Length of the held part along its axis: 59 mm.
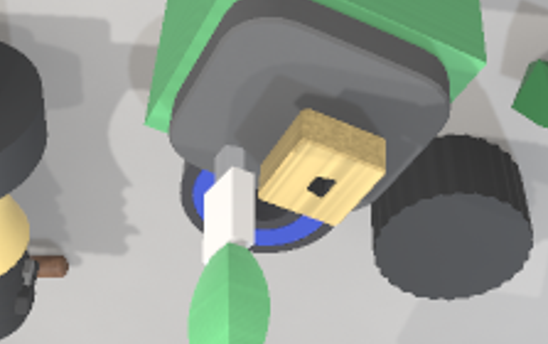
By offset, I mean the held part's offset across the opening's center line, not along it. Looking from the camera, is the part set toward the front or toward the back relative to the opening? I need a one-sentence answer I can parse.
It is set toward the front.
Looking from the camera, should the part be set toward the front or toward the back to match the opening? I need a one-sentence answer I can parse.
It should be set toward the back.
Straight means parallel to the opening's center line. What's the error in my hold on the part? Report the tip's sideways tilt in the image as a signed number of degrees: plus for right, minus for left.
-6°
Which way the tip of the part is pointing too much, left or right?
It points too much to the left.
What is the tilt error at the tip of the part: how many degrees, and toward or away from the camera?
3° toward the camera
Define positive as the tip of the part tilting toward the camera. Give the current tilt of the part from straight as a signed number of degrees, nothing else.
3
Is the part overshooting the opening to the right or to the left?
left
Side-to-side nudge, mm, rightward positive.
13.3 mm
